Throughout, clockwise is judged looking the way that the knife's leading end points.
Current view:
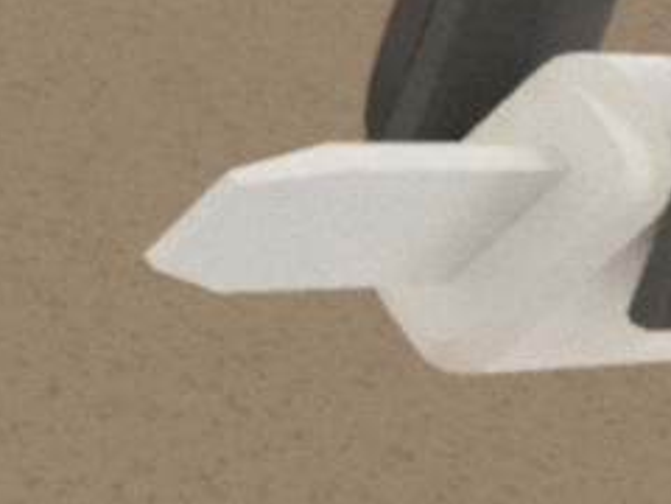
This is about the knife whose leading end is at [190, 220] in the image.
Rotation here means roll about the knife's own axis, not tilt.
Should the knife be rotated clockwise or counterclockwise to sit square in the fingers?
Clockwise
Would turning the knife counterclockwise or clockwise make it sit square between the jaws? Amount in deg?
28° clockwise
